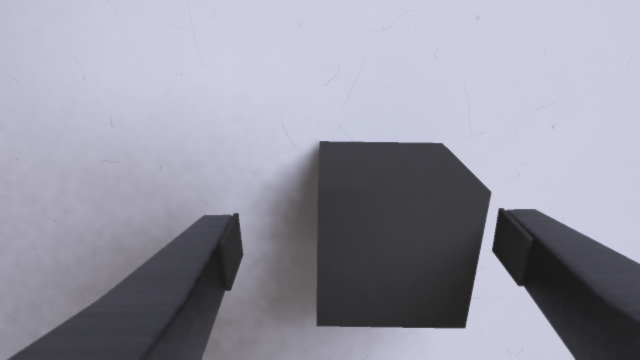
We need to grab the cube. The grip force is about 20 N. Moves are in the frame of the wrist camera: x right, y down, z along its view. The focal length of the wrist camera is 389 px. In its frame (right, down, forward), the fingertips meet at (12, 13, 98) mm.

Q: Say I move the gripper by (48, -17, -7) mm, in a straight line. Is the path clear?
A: No

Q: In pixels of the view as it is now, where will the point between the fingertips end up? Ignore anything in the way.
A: (575, 164)

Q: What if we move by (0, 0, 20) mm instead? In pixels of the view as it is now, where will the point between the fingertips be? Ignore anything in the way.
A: (359, 223)

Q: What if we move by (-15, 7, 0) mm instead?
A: (308, 258)
